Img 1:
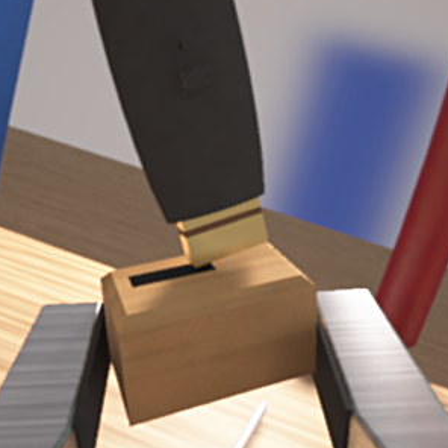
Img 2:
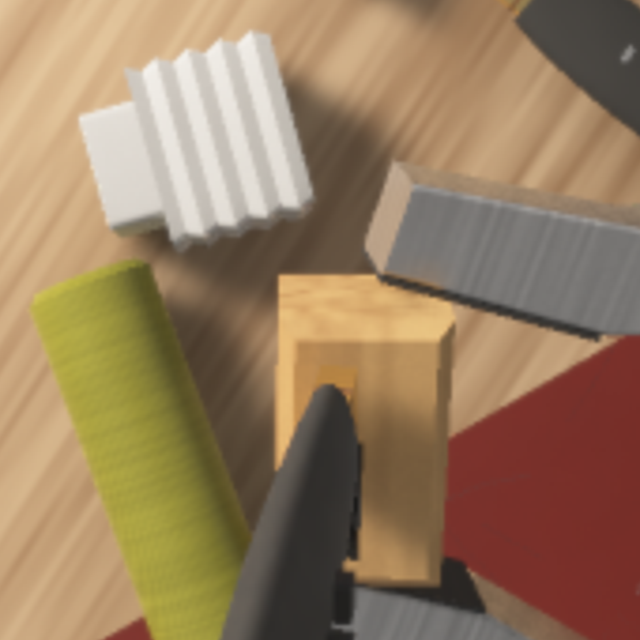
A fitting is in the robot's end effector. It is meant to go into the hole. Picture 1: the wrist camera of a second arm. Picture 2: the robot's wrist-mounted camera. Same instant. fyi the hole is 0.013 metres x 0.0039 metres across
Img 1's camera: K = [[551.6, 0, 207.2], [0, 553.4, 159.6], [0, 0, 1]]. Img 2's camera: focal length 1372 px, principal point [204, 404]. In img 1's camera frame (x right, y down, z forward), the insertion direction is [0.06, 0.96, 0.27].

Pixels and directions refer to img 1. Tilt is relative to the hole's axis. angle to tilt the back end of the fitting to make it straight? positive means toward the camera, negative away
+7°
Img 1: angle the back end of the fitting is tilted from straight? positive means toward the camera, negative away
-7°
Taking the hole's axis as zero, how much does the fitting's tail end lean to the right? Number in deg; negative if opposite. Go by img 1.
-10
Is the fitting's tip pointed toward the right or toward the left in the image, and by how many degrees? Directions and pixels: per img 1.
Toward the right, 10°
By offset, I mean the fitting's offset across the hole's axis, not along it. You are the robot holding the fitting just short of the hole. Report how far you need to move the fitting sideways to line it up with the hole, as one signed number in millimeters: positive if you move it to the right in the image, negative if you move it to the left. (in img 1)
-9 mm
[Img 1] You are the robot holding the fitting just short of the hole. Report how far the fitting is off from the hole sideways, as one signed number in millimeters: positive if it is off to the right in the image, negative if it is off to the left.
+9 mm
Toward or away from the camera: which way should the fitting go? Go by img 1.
Toward the camera
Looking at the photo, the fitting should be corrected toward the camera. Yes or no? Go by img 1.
Yes
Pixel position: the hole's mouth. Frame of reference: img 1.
[172, 273]
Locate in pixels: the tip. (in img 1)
[228, 252]
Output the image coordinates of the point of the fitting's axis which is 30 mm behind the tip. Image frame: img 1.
[180, 63]
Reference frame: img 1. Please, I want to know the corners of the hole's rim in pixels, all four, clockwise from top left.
[127, 276], [208, 259], [216, 269], [132, 288]
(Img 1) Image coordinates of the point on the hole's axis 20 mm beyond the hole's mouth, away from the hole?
[160, 145]
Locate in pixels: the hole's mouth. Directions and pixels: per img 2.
[341, 502]
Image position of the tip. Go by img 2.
[339, 420]
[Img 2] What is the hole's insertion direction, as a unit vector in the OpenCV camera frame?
[0.06, -0.38, 0.92]
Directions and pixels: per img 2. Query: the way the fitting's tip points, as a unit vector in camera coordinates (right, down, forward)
[0.22, -0.49, 0.84]
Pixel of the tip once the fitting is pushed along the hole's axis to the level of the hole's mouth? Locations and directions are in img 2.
[338, 415]
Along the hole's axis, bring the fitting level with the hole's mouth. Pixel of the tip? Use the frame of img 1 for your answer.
[228, 259]
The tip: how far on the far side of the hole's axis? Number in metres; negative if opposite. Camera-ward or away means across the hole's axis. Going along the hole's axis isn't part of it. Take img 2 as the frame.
-0.009
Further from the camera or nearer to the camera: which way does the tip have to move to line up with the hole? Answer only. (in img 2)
Further
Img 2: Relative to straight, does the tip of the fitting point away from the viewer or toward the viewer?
toward
